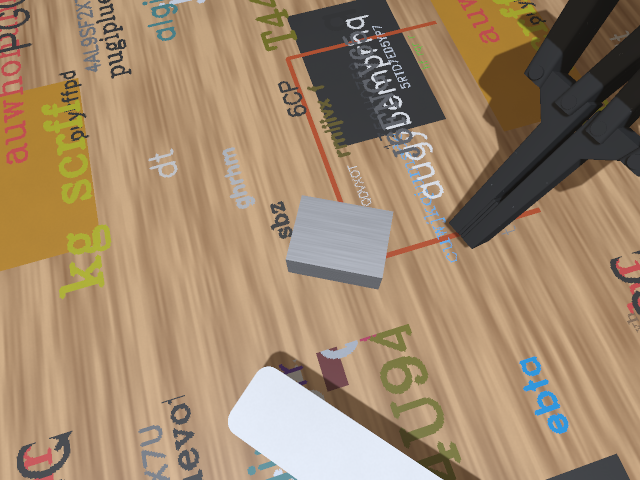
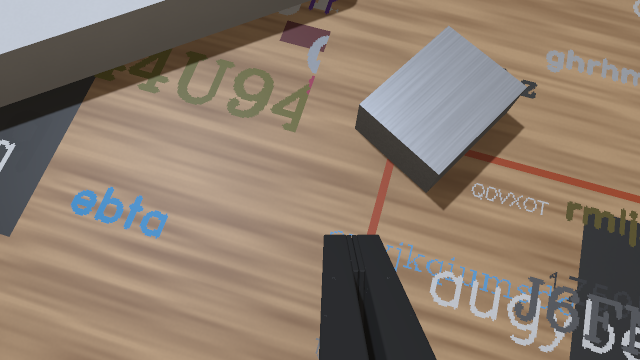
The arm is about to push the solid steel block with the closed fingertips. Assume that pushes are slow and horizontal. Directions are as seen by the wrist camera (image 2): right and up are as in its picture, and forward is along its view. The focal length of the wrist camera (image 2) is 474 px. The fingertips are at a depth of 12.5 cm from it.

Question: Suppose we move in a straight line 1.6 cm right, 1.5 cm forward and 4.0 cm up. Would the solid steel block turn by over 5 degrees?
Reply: Yes.

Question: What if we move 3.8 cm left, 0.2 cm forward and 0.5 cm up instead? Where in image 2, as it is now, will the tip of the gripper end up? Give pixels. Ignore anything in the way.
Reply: (209, 243)

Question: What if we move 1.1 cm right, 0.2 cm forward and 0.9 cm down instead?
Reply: (392, 296)
